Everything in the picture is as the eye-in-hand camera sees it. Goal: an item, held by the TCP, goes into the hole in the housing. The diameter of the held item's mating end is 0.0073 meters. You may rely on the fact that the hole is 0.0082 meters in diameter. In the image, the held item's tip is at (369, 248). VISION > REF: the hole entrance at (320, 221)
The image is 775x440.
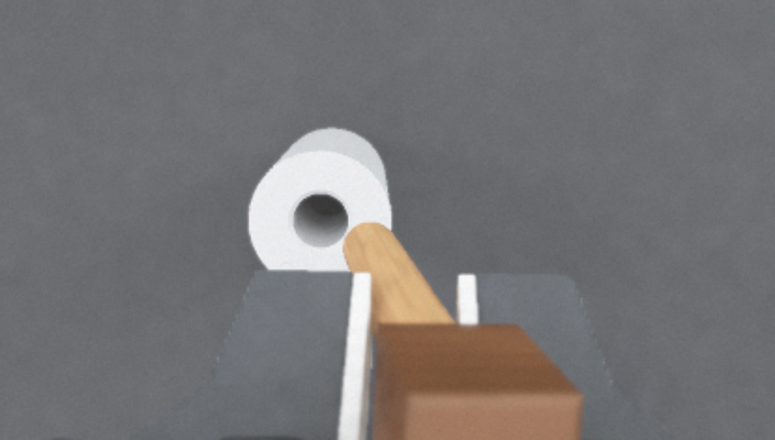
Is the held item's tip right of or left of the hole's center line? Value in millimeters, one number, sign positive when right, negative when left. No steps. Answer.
+7.2

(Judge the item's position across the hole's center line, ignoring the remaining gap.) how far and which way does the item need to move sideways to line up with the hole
7.2 mm left

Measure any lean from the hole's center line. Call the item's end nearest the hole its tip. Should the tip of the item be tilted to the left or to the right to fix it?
The tip should be tilted to the right.

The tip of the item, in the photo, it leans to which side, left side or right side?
left

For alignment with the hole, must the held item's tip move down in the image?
no

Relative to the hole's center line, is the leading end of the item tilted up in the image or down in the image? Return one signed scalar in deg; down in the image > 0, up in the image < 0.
0

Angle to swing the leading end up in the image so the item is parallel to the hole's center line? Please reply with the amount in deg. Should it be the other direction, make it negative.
0
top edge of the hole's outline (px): (319, 194)
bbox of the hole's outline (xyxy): [292, 194, 348, 248]
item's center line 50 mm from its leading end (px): (432, 367)
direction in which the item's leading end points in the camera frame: [-0.18, -0.14, 0.97]
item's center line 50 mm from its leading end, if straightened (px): (370, 367)
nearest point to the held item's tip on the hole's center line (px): (315, 239)
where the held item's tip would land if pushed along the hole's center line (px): (369, 229)
